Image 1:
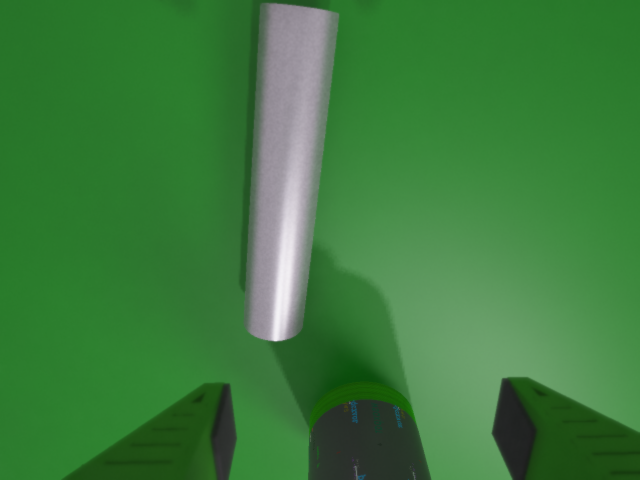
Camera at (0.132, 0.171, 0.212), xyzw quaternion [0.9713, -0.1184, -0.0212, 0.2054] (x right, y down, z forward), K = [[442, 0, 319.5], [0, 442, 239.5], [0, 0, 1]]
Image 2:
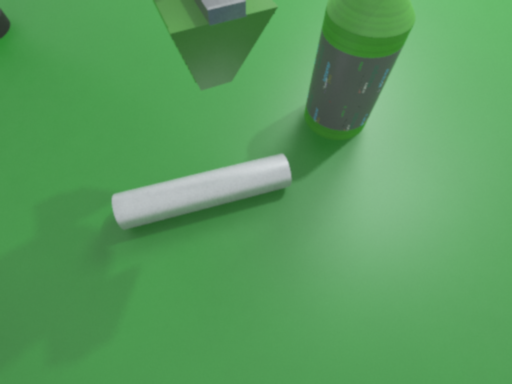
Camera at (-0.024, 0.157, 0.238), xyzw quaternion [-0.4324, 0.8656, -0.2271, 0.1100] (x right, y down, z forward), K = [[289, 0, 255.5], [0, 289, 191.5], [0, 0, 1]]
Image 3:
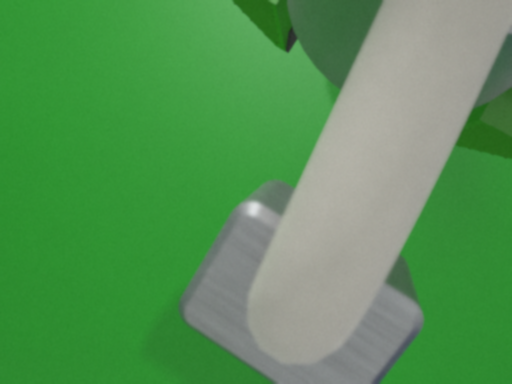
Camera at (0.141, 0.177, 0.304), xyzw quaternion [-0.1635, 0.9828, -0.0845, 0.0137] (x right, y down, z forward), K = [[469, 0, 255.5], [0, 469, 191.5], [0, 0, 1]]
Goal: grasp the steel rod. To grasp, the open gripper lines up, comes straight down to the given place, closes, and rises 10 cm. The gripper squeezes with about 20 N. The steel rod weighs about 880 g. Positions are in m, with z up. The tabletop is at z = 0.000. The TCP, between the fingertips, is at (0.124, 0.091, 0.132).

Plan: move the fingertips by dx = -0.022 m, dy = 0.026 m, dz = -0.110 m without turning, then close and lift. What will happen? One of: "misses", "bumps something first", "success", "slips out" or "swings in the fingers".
slips out

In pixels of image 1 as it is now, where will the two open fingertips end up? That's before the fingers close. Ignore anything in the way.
(210, 193) and (350, 190)
